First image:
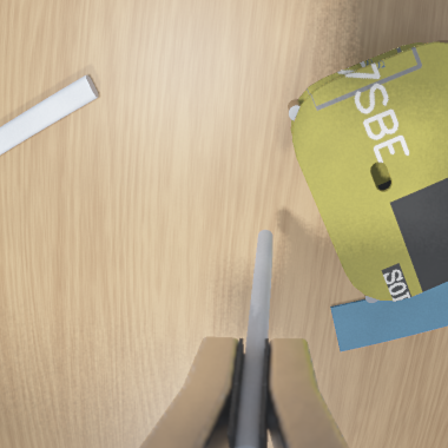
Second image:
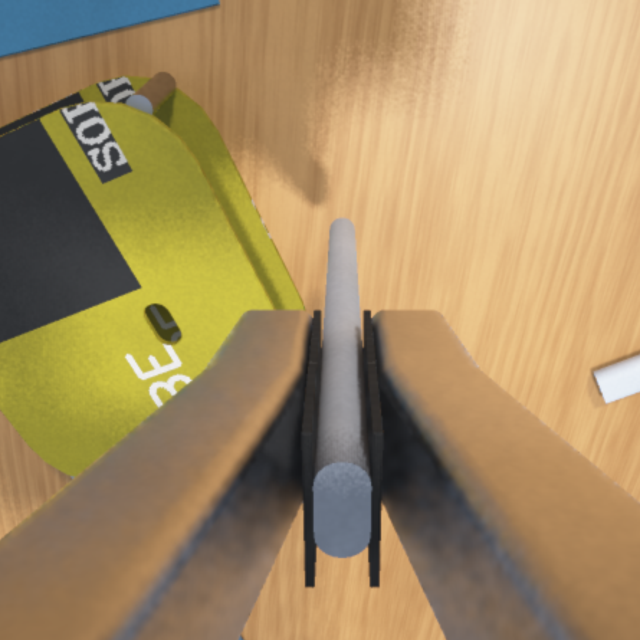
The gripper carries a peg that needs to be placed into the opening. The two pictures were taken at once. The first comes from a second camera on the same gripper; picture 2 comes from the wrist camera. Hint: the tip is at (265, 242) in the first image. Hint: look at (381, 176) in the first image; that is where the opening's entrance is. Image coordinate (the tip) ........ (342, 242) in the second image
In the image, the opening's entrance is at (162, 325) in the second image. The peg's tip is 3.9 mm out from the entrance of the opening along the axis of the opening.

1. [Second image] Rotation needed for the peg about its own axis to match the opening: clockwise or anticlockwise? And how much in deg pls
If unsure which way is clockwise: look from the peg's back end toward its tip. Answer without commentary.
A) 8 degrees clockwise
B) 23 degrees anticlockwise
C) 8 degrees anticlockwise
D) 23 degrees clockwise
B
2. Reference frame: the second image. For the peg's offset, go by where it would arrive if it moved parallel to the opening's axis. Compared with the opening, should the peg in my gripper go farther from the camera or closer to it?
It should go farther from the camera.
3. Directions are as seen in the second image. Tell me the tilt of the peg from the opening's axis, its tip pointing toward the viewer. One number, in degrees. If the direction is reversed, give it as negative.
-8
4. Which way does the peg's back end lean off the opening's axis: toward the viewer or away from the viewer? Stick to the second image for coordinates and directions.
Toward
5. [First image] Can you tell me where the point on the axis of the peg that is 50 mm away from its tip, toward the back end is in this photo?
(257, 341)
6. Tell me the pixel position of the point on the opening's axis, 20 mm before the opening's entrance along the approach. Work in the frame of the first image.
(394, 193)
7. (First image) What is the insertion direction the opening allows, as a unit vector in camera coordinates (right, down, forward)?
[-0.02, -0.17, 0.98]
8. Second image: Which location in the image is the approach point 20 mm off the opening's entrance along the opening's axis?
(138, 377)
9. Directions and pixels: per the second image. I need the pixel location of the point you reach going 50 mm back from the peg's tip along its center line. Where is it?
(342, 342)
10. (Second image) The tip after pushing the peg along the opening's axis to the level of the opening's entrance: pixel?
(342, 234)
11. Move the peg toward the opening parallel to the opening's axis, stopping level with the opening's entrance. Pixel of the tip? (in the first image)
(265, 238)
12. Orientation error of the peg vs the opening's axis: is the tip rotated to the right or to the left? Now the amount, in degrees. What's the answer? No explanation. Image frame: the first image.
Right, 3 degrees
